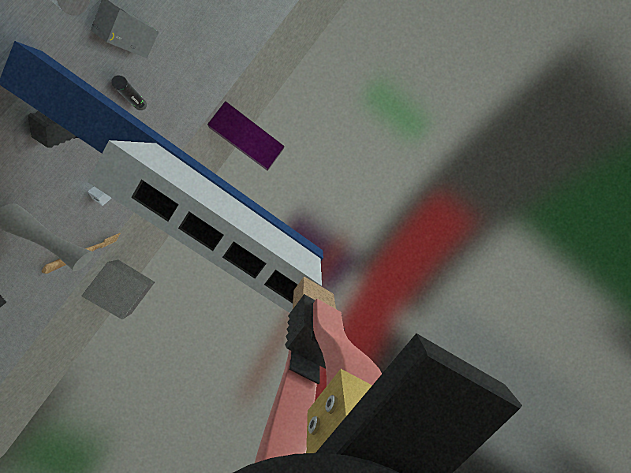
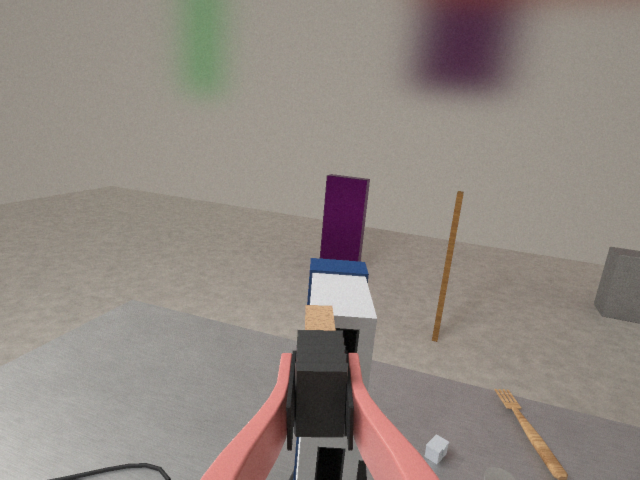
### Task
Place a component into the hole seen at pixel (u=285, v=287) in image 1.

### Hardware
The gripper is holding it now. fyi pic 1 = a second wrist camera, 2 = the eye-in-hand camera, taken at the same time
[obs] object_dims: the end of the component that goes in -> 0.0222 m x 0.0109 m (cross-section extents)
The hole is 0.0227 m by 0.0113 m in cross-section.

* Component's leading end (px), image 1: (313, 291)
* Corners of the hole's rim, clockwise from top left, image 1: (275, 271), (304, 290), (294, 303), (265, 284)
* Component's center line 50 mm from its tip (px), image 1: (316, 345)
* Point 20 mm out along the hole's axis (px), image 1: (281, 303)
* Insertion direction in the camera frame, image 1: [0.00, -0.28, 0.96]
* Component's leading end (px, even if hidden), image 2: (318, 329)
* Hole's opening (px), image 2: (341, 353)
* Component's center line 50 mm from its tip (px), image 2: (320, 401)
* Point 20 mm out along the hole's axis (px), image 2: (344, 380)
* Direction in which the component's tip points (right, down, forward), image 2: [-0.02, -0.24, 0.97]
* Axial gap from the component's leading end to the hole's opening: 6.3 mm
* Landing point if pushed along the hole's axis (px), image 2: (318, 322)
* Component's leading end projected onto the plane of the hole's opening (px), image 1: (313, 286)
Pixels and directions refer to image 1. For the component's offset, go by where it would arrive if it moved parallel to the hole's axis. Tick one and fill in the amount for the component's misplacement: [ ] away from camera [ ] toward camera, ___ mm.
Toward camera, 2.9 mm
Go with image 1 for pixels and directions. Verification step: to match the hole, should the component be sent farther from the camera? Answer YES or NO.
YES
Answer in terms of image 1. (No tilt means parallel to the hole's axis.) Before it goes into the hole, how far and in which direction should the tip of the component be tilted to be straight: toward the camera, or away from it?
2° away from the camera
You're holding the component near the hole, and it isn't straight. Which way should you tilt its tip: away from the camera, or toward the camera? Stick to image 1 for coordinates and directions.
away
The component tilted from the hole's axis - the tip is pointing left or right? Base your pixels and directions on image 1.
Left
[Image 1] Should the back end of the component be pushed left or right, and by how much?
Left, 2°
